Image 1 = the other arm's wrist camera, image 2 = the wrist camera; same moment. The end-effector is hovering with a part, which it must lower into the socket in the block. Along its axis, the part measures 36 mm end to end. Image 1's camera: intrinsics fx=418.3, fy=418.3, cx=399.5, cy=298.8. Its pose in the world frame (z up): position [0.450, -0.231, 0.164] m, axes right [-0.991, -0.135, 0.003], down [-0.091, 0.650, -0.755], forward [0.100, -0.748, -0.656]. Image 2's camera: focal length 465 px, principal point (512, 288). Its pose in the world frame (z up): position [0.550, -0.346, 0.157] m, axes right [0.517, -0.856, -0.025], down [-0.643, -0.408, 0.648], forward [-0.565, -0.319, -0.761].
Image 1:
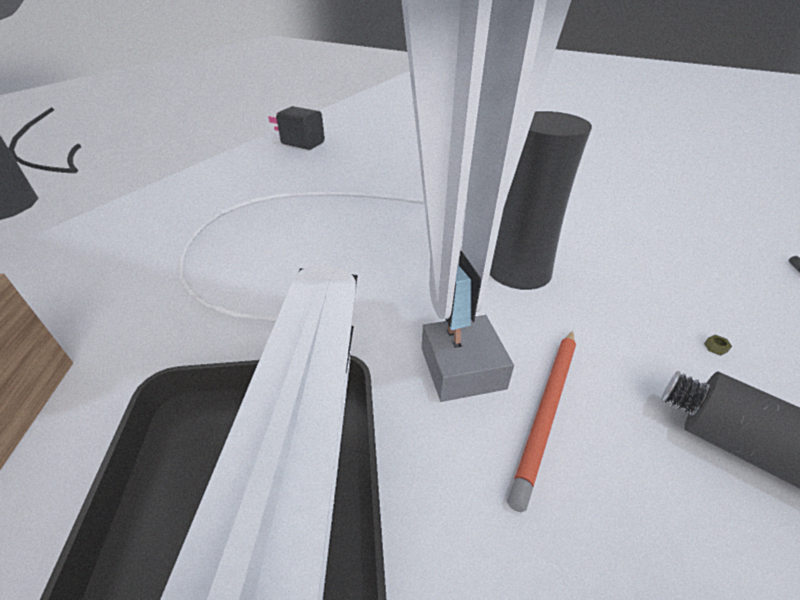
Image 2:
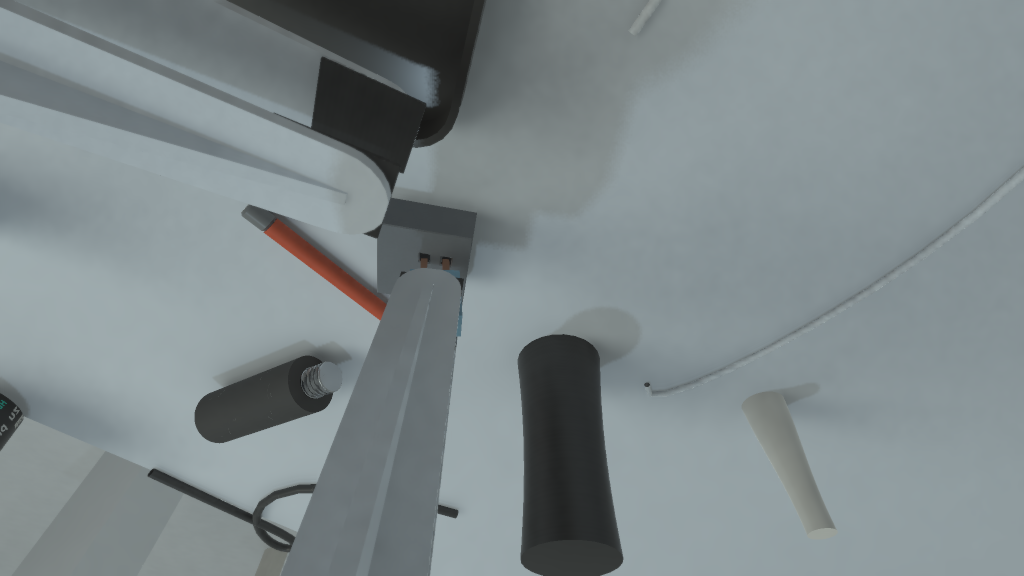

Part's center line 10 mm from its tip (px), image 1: (453, 319)
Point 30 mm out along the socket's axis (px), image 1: (460, 289)
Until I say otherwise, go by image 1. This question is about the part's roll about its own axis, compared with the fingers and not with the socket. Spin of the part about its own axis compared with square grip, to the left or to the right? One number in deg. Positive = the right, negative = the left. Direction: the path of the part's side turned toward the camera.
-0.2
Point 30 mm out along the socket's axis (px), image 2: (421, 315)
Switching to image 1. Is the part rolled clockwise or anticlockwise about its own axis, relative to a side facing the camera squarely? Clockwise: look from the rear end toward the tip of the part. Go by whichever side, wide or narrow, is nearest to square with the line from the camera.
Anticlockwise
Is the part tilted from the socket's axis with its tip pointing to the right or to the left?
Right
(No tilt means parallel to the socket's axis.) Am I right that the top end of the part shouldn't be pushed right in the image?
No
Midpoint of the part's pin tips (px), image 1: (454, 336)
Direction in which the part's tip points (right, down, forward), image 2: [-0.12, -0.61, 0.78]
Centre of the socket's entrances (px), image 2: (435, 260)
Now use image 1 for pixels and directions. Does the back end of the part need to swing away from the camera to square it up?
No
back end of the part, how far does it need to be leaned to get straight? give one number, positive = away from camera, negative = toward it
-5.9°
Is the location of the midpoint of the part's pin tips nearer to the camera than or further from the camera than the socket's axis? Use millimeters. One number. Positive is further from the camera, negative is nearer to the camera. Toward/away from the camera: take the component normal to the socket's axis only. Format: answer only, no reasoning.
0.0
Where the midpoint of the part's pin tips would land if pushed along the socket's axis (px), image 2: (435, 259)
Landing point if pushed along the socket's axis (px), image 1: (454, 337)
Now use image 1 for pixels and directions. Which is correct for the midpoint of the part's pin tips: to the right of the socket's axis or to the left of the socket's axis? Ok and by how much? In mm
0.1 mm left
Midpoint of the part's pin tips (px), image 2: (435, 261)
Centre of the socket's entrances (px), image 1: (454, 337)
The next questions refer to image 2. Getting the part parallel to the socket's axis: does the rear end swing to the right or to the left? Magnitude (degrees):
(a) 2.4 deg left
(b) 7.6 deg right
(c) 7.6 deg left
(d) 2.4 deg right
c
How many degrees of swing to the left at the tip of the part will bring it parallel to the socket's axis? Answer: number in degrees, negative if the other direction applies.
-7.6
